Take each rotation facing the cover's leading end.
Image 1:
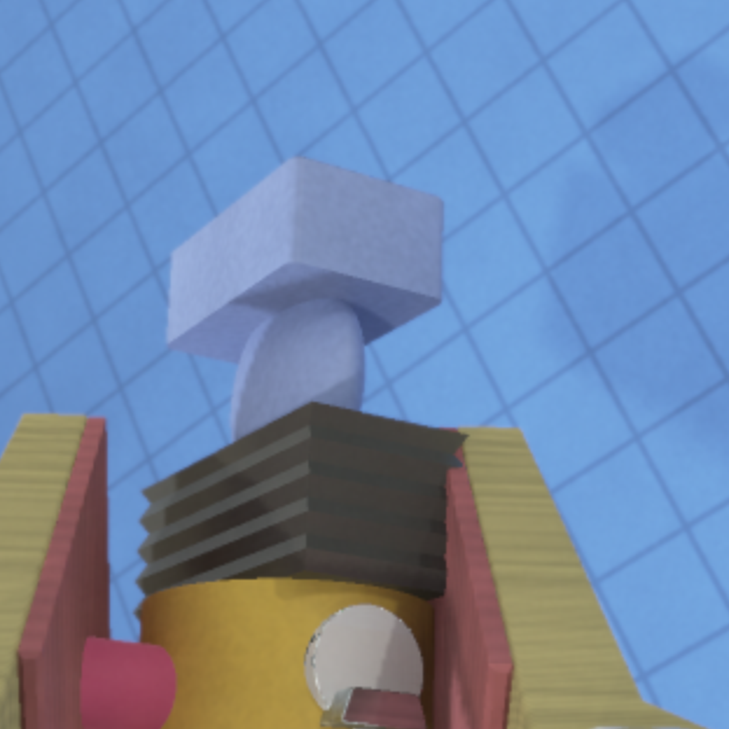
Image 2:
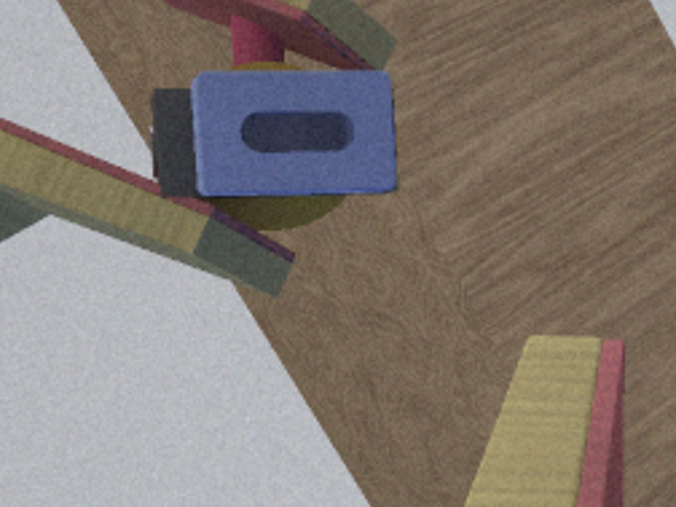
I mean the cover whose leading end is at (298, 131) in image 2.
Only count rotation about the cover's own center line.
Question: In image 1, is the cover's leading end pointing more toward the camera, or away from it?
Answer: away

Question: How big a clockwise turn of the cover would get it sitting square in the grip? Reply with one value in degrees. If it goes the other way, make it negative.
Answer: 28.0

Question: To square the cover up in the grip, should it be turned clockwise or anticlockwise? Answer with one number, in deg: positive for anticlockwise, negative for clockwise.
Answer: -28.0
